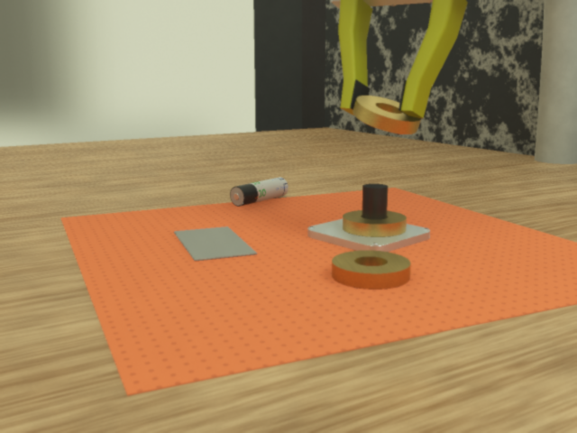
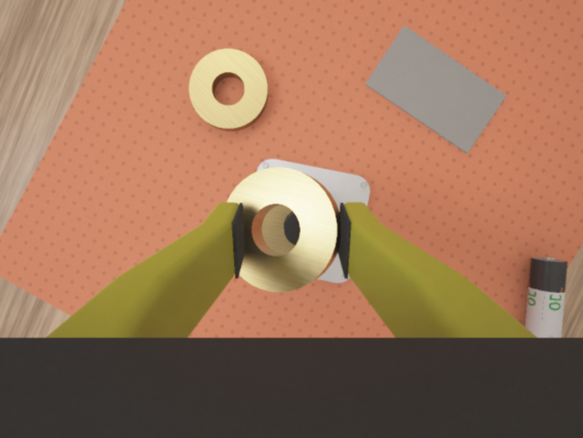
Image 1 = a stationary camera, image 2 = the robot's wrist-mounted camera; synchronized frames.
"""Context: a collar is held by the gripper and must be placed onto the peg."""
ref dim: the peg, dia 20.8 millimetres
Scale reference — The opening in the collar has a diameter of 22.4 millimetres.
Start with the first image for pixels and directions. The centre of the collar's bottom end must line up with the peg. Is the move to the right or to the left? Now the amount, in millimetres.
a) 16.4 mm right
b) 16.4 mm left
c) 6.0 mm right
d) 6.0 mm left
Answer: d
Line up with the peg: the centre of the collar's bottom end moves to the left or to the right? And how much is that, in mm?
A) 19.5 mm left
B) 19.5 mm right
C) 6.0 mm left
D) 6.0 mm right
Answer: C
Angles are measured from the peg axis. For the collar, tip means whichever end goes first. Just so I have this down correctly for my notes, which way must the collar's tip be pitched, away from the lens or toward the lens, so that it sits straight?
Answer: Toward
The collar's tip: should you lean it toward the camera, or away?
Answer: toward
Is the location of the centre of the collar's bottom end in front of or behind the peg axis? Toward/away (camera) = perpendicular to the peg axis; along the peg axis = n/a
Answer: in front
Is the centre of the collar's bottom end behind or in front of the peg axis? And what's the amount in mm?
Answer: in front, 7.8 mm
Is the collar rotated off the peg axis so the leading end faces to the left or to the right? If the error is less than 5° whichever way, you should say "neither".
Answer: left
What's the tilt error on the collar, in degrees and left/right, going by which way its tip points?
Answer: 16° left
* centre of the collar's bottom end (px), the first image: (384, 120)
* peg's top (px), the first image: (375, 185)
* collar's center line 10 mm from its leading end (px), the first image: (388, 109)
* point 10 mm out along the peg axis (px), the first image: (375, 173)
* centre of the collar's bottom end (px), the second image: (284, 229)
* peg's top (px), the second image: (301, 229)
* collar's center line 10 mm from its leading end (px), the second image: (276, 229)
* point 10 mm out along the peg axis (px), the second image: (301, 230)
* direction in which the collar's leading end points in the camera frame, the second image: [0.34, 0.00, 0.94]
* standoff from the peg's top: 53.6 mm
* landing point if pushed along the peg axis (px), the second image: (286, 222)
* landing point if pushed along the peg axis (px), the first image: (382, 187)
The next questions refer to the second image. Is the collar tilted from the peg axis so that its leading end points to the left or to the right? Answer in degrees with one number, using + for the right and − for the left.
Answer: 20
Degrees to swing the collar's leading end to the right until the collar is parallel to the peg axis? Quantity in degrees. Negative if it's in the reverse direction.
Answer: -20
